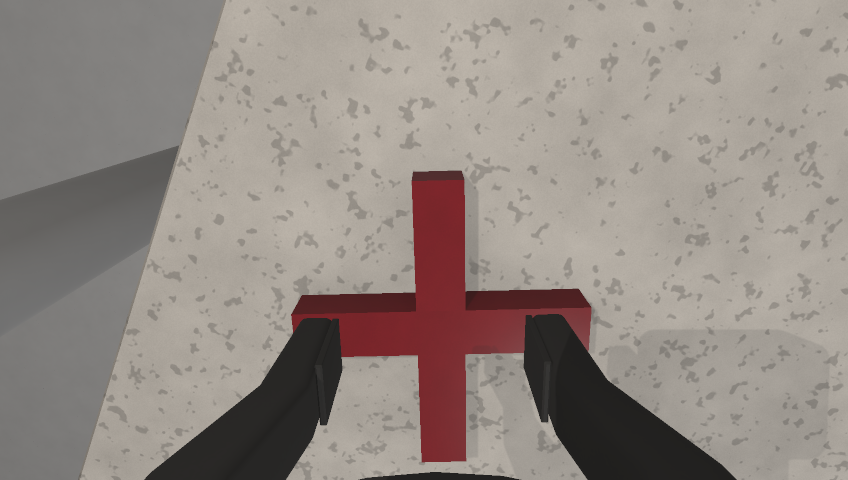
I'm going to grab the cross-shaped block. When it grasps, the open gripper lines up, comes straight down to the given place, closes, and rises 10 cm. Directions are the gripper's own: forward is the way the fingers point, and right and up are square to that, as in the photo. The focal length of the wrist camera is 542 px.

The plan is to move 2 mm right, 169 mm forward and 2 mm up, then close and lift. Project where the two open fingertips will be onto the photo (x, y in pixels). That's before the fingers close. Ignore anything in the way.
(390, 193) and (475, 191)

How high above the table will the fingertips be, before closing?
12 mm

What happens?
It's held firmly, and lifts cleanly.
